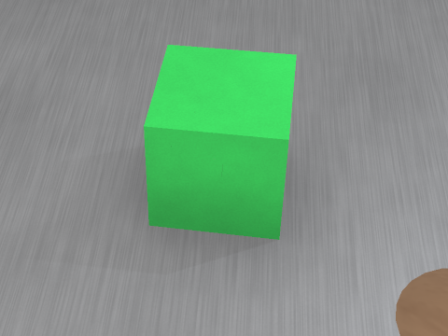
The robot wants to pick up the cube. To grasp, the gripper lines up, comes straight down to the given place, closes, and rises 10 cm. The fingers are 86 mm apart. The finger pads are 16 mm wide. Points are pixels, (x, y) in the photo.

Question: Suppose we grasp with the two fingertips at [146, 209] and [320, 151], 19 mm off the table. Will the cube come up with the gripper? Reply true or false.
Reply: true
